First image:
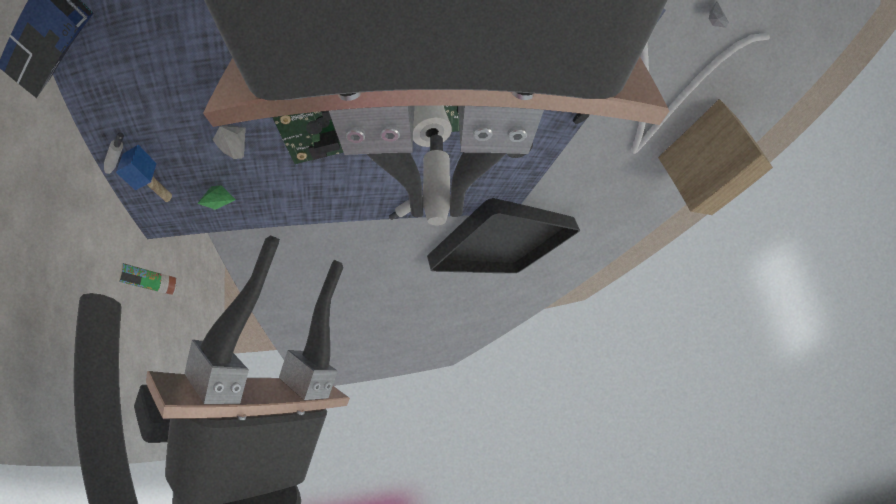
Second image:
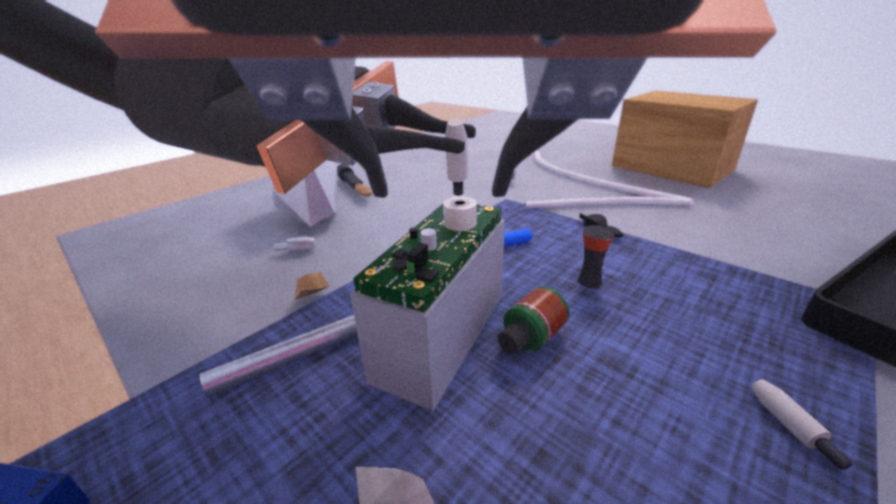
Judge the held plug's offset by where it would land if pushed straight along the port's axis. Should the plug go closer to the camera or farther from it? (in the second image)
Closer

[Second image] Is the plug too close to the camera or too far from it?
Too far

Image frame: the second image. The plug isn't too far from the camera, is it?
Yes, it is.

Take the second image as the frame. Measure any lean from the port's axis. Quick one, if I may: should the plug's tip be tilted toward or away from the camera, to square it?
Toward

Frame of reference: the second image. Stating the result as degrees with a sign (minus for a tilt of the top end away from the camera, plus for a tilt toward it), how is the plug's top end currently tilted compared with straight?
+14°

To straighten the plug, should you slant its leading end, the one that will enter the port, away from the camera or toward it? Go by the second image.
toward
